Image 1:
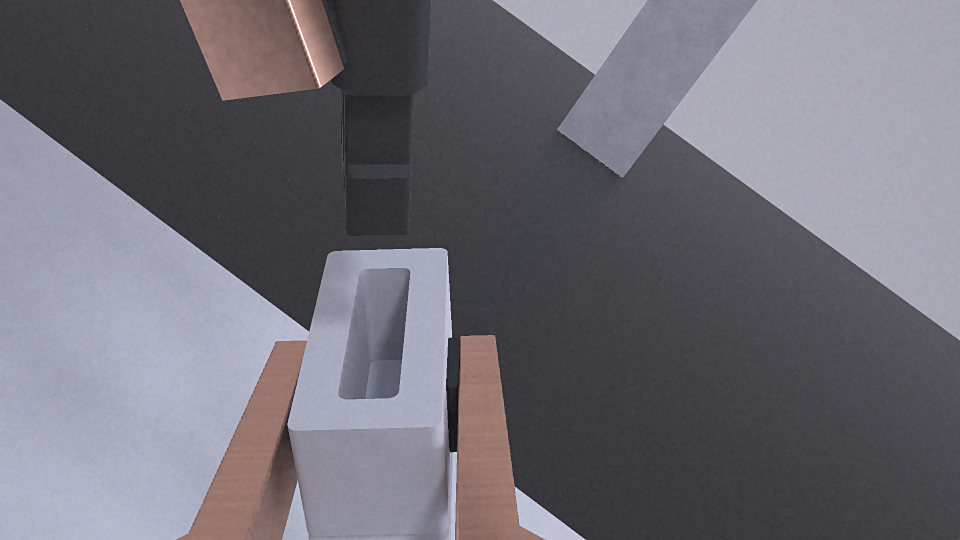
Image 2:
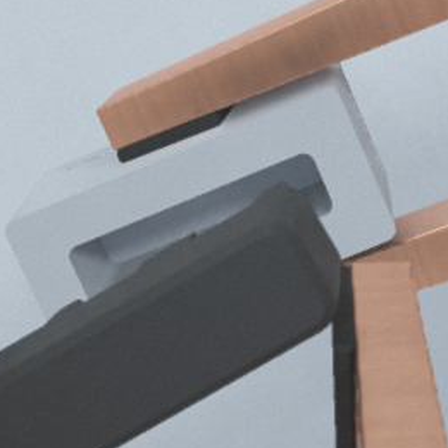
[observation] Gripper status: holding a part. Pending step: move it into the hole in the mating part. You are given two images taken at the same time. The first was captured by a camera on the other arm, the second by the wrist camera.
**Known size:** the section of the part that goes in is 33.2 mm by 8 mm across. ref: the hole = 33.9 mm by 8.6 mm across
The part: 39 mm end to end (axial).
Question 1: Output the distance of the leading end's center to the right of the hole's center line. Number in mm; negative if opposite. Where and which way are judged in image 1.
+1.4
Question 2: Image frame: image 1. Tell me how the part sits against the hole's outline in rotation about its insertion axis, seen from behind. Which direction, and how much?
Counterclockwise, 7.8 degrees
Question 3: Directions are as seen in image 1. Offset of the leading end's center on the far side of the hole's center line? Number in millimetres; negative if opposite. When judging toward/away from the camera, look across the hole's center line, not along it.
-1.5
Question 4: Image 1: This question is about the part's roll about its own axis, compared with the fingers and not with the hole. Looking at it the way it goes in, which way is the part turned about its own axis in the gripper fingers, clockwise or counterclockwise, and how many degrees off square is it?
28.7° counterclockwise
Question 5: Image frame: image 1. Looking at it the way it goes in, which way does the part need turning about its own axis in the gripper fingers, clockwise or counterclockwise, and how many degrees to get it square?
28.7° clockwise
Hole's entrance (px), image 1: (377, 327)
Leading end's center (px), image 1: (372, 180)
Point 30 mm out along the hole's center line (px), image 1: (358, 151)
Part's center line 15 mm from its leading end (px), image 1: (372, 77)
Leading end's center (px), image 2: (187, 276)
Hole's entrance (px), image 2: (200, 230)
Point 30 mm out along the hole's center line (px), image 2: (179, 304)
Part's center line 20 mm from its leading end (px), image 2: (163, 318)
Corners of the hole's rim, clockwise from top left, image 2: (65, 250), (309, 149), (336, 211), (93, 310)
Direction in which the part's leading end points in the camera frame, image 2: [0.03, -0.14, 0.99]
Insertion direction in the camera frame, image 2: [-0.01, -0.22, 0.97]
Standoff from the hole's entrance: 26.1 mm
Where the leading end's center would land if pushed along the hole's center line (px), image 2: (204, 215)
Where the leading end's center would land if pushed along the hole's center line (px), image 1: (387, 332)
